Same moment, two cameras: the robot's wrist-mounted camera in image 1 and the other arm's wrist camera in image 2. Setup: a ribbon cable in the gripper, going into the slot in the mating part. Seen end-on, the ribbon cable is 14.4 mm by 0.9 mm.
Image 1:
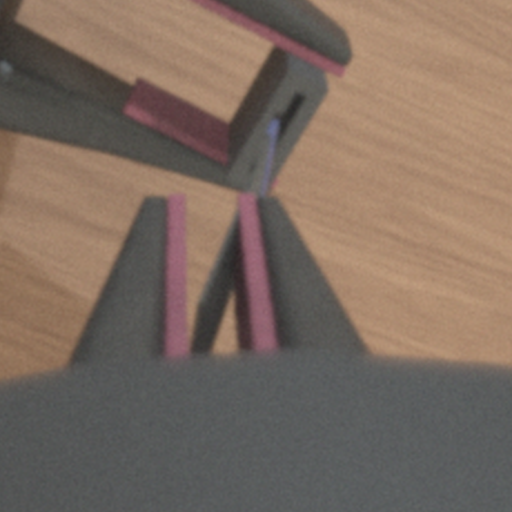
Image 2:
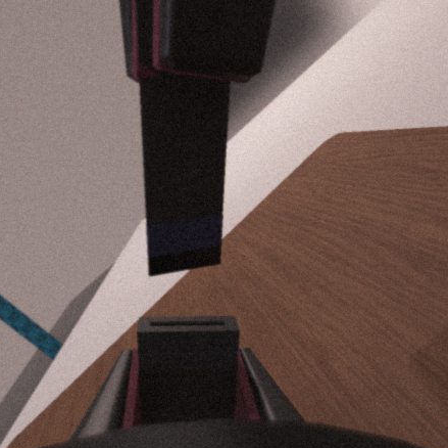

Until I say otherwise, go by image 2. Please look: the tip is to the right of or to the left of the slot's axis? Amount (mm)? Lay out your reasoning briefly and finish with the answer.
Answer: Tip at (185, 269), slot at (187, 323)
Gap along the axis ≈ 12.3 mm
Pushed straight in, it lands at (184, 327)
Its miss has a component of 2.7 px to the left
Scale that way ≈ 4.89 px/mm
Offset = 2.7 / 4.89 = 0.6 mm
=> 0.6 mm left
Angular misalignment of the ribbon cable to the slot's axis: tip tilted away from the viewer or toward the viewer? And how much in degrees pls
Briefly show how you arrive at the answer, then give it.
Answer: If it were straight, the ribbon cable would be seen about 71° from end-on
It's seen about 62° from end-on
Its rear end leans 71 - 62 = 9° toward the viewer, so its tip points away from the viewer
=> 9 degrees away
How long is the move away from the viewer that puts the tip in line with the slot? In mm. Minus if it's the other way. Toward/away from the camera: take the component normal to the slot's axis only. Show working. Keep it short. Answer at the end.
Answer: Image 2: tip at (185, 269), slot at (187, 323)
Image 1: tip at (269, 160), slot at (276, 135)
Let g be the gap along the axis, d the offset away from image 2's camera, and s the offset to the right in image 2
s ≈ -0.6 mm
In image 2 it looks 10.3 mm out along the axis: 0.9 g + 0.44 d = 10.3
In image 1 it looks -1.1 mm across the axis (right is positive): 0.82 d - 0.57 s = -1.1
Solving: g = 12.3 mm, d = -1.8 mm
=> 1.8
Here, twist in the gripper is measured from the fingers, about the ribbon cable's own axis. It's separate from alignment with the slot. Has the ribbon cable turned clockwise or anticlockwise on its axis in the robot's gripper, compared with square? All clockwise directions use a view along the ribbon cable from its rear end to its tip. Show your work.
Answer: Across its tip, its midline runs from (148, 275) to (219, 263)
Square in the fingers, that would run from (150, 278) to (217, 261)
So it's rolled about 8° clockwise
=> clockwise
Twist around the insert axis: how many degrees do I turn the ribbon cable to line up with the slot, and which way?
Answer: 19°, clockwise
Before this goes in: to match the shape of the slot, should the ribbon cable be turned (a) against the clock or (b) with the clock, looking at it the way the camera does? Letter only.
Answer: b
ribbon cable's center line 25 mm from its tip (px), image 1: (242, 231)
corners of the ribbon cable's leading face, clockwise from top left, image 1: (275, 111), (282, 112), (263, 207), (258, 205)
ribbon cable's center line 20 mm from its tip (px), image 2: (185, 161)
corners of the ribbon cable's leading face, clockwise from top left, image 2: (148, 274), (218, 262), (220, 264), (149, 277)
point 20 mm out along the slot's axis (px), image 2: (188, 227)
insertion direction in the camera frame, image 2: [0.00, 0.92, 0.40]
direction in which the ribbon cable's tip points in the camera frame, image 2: [0.00, 0.84, 0.55]
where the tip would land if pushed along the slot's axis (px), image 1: (268, 127)
